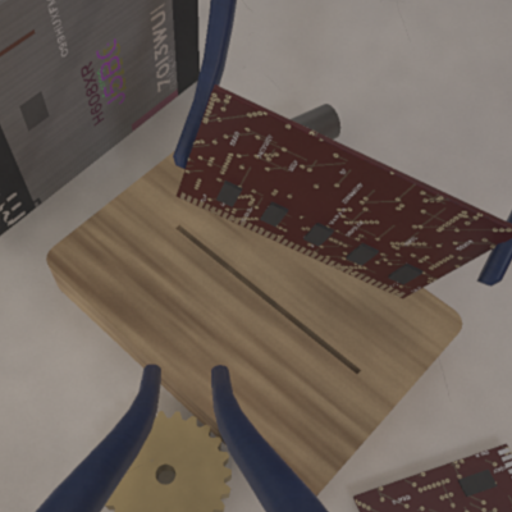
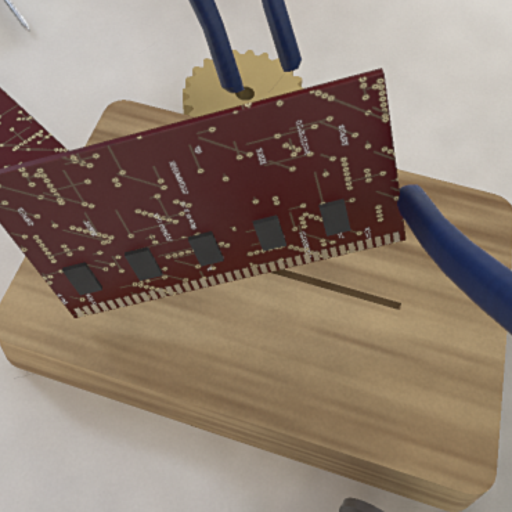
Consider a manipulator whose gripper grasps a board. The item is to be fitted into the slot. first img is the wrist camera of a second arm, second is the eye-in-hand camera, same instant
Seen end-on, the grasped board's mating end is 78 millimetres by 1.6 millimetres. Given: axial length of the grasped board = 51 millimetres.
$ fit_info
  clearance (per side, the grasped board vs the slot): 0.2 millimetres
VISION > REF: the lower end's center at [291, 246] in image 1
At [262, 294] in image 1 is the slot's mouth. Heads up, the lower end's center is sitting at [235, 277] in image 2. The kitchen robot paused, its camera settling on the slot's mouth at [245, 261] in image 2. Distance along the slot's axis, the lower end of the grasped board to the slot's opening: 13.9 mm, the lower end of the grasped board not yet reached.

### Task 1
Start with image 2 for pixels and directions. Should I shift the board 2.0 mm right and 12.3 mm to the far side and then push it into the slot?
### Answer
No. Tilt the board's top 17° right and 3° to the near side, pivoting on its lower end. Turn it 24° clockwise, as seen from its top. Then make that move, and slide it straight in.

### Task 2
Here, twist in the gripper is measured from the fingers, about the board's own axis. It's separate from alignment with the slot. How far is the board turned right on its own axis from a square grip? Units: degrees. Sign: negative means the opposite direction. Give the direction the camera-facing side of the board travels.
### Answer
6

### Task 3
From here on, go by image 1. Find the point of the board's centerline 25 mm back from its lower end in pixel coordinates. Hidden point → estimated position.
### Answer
[324, 211]

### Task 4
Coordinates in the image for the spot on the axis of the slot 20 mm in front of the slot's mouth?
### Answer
[267, 261]

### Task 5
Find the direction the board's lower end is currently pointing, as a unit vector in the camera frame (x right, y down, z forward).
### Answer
[-0.19, 0.24, 0.95]

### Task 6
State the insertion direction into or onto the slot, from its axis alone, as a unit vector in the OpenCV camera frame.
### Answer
[0.03, 0.43, 0.90]

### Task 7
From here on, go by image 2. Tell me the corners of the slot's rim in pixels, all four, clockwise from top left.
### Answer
[107, 218], [395, 301], [394, 308], [104, 224]

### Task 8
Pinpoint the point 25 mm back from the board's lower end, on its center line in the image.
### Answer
[206, 213]

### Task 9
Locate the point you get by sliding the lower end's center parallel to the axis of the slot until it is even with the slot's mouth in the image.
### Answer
[233, 305]

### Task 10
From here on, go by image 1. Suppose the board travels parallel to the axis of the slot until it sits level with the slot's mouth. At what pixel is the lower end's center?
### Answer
[286, 270]
